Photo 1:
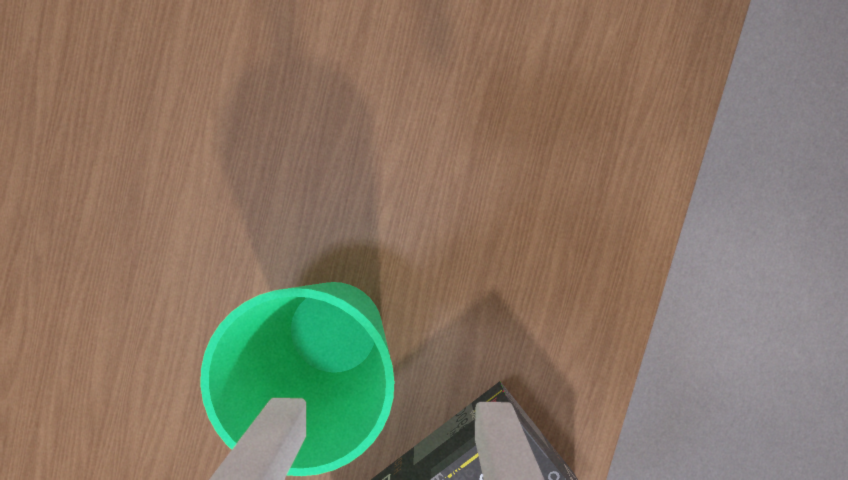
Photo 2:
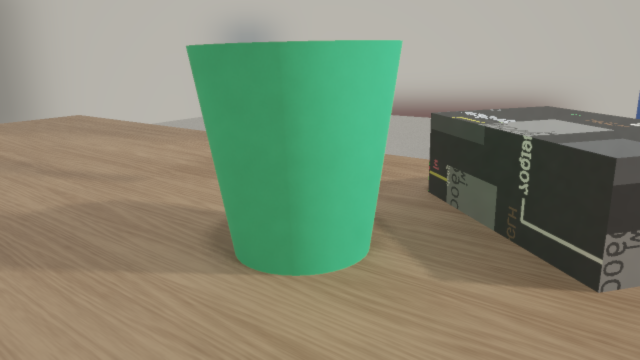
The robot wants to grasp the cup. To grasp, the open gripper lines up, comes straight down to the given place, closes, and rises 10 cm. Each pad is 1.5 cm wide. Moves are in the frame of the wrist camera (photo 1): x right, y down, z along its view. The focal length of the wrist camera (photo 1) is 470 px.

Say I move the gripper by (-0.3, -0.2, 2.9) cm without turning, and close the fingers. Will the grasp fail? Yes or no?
Yes
